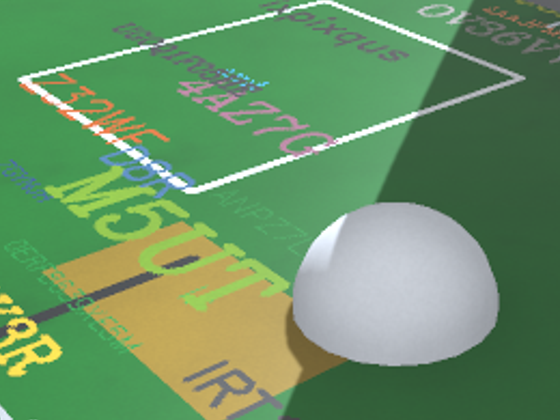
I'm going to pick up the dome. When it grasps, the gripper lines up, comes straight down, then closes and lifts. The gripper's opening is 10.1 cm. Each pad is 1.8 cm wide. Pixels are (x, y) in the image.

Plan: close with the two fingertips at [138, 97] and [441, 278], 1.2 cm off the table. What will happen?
A finger hits the dome on the way in.
